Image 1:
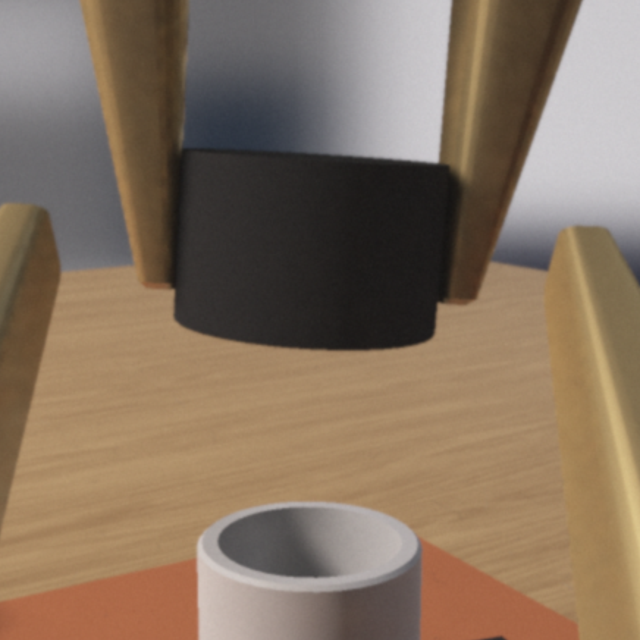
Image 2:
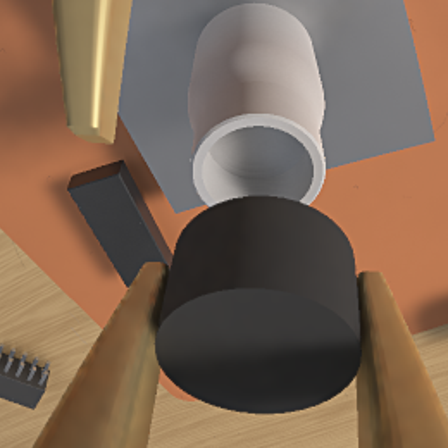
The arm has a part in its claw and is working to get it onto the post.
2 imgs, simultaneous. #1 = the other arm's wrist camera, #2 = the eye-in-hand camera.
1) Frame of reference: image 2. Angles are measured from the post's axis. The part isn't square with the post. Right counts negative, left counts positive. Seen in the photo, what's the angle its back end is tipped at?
3.9°
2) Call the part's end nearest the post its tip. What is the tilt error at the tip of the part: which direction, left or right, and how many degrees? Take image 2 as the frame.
Right, 3.9°
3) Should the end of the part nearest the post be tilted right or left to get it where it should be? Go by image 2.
left
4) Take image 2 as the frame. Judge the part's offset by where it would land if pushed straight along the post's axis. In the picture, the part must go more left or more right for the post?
More left
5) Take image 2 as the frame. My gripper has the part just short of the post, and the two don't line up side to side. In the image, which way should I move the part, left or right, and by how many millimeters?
Left, 0.8 mm
